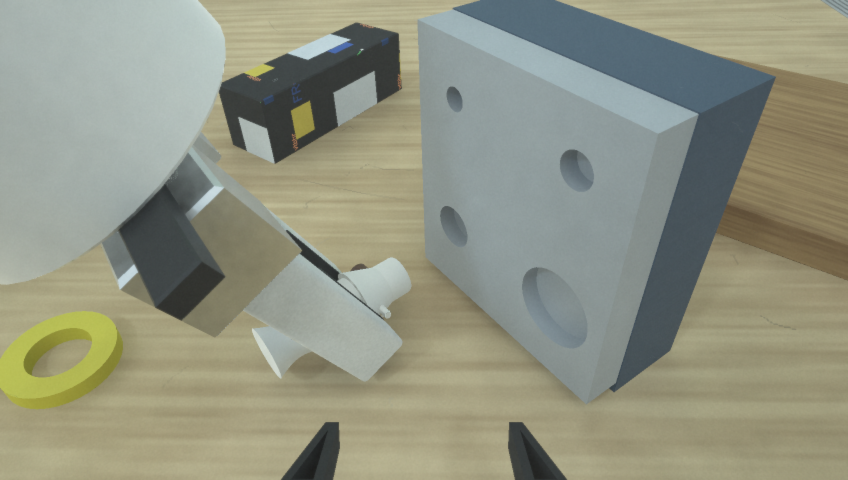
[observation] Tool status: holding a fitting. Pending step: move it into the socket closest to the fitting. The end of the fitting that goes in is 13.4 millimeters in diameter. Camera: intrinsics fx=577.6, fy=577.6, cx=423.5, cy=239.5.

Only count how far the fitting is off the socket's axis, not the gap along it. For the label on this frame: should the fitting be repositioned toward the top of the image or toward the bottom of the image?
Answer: Top

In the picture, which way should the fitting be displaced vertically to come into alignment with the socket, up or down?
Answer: Up

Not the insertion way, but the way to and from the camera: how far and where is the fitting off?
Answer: 12 mm too far from the camera

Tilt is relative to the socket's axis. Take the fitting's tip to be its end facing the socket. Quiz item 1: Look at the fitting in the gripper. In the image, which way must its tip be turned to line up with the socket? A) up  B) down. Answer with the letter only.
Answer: B

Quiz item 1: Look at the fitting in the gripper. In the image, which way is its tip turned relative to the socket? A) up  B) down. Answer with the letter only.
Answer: A

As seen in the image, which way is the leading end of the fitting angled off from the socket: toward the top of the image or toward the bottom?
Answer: top
